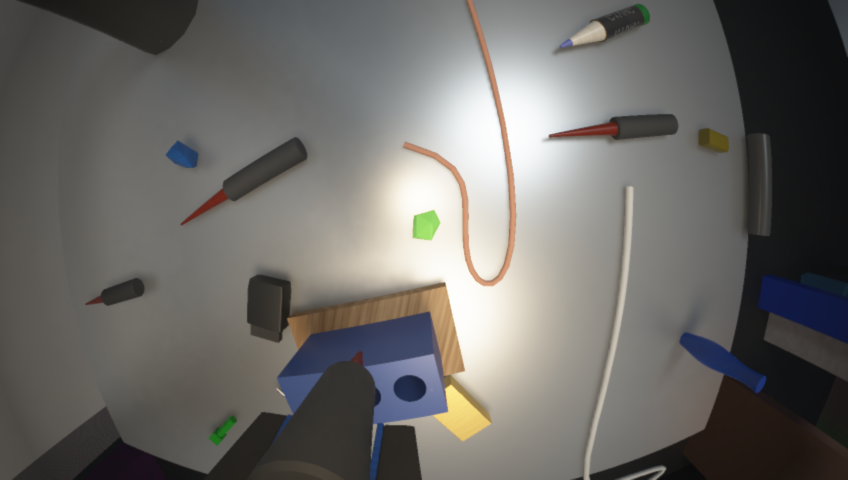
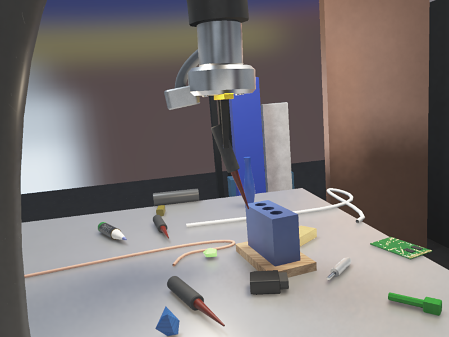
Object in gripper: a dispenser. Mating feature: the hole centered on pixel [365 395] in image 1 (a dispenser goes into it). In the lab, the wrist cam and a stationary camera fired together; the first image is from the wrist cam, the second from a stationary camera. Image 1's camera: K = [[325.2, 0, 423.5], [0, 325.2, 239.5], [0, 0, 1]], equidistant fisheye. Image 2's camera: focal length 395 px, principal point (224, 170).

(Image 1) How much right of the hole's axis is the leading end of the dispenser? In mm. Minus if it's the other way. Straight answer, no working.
-8.2
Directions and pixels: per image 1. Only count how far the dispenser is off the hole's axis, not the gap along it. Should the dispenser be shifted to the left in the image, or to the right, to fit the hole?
It should be shifted to the right.
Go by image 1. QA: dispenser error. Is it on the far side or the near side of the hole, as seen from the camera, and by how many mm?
Near side, 23.9 mm
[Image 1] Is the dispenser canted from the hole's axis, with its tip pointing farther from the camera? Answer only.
Yes
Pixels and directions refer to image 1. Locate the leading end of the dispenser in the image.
(360, 352)
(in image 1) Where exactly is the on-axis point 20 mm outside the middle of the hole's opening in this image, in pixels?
(358, 420)
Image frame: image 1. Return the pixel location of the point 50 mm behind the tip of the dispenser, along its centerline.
(348, 384)
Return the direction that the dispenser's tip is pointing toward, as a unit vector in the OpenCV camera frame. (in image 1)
[-0.12, 0.15, 0.98]
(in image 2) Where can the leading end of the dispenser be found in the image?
(248, 208)
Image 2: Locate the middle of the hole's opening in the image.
(268, 208)
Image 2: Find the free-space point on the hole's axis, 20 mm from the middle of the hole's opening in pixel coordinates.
(267, 193)
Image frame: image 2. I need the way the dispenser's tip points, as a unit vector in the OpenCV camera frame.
[0.36, 0.93, 0.09]
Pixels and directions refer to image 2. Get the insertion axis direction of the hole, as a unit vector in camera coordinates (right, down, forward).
[0.08, 0.98, 0.18]
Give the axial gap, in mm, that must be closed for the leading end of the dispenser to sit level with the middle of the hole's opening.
2.3 mm
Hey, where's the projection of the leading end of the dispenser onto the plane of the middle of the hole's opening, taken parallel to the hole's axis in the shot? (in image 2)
(248, 210)
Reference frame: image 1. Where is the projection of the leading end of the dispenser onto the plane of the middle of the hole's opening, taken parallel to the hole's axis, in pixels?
(361, 350)
